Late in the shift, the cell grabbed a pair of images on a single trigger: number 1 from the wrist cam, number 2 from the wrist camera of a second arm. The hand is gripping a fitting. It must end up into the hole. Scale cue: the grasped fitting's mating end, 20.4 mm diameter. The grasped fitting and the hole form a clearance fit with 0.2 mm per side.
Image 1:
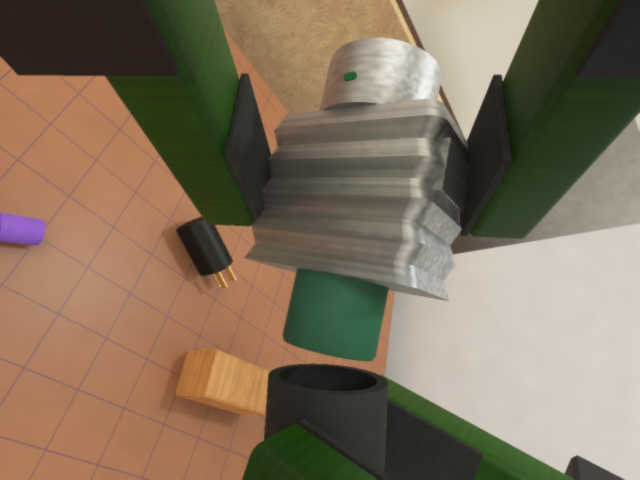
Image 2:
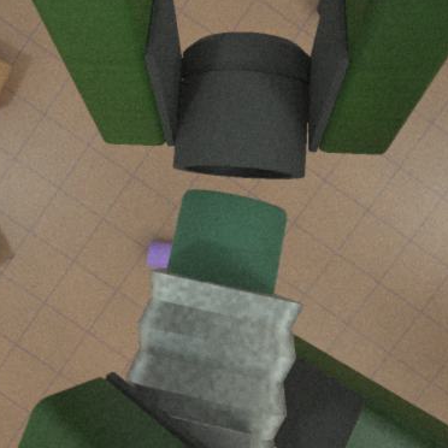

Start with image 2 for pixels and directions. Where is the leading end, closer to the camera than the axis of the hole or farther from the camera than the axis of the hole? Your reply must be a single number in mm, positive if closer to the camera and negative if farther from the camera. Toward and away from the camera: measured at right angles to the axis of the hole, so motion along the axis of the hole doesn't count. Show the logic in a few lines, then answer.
Image 2: leading end at (235, 202), hole at (237, 172)
Image 1: leading end at (327, 349), hole at (327, 377)
Let g be the gap along the axis, d the offset away from image 2's camera, and s the offset to the right in image 2
s ≈ -0.1 mm
In image 2 it looks 5.7 mm out along the axis: 1.0 g + 0.09 d = 5.7
In image 1 it looks -0.3 mm across the axis (right is positive): -0.88 d - 0.47 s = -0.3
Solving: g = 5.7 mm, d = 0.4 mm
=> -0.4

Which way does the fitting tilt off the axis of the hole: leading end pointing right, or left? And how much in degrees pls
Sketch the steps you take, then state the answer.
Leading end at (235, 202)
30 mm back along its center line: (203, 364)
If it were straight, that would be at (223, 363)
The difference has a component of 20.2 px left
At about 5.47 px/mm, that's 20.2 / 5.47 = 3.7 mm
Its rear end leans asin(3.7 / 30) = 7° that way, so its leading end points right
=> 7° right

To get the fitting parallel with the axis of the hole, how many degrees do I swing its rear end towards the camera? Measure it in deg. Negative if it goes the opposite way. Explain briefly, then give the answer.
If it were straight, the fitting would be seen about 88° from end-on
It's seen about 82° from end-on
Its rear end leans 88 - 82 = 6° closer to the camera, so its leading end points farther from the camera
=> -6
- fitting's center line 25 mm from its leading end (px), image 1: (351, 236)
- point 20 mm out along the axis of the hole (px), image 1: (332, 282)
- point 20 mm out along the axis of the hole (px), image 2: (230, 277)
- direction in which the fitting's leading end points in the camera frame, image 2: [0.21, -0.96, 0.20]
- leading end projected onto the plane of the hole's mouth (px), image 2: (237, 172)
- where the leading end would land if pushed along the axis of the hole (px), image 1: (326, 376)

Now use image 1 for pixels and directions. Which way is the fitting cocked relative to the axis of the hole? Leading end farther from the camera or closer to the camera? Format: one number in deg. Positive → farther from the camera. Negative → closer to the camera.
-3

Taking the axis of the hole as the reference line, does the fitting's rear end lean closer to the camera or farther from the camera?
farther

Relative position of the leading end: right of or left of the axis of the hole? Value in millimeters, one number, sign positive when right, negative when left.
-0.3
